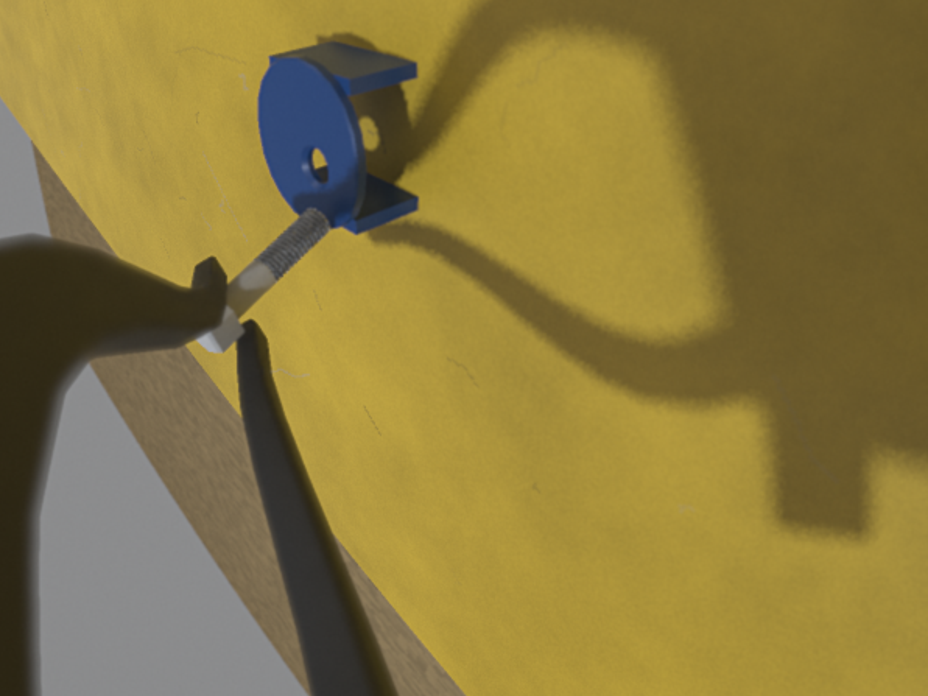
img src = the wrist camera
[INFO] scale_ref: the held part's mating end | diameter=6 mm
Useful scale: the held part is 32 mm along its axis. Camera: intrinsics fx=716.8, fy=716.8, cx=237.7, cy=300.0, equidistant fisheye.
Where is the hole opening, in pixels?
(314, 167)

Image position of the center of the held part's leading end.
(318, 219)

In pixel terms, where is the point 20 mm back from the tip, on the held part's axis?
(244, 290)

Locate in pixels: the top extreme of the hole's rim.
(308, 150)

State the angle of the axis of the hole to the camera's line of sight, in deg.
58 degrees

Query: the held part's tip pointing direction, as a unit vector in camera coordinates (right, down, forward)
[0.69, -0.66, 0.29]

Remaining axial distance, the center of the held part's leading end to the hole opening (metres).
0.002 m

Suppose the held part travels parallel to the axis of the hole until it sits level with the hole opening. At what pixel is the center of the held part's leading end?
(328, 216)

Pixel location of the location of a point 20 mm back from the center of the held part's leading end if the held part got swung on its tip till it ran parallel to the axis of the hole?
(226, 255)

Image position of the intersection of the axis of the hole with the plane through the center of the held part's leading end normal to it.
(304, 171)

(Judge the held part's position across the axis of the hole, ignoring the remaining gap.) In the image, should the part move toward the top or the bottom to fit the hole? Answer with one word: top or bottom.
top

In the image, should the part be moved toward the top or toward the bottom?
Top

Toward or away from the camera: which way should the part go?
Toward the camera

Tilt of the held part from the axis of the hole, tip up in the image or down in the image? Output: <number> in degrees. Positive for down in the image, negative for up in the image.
-20

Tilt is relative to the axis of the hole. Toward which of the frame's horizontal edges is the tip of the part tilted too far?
Toward the top edge

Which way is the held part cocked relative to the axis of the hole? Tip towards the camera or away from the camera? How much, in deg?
towards, 2 degrees
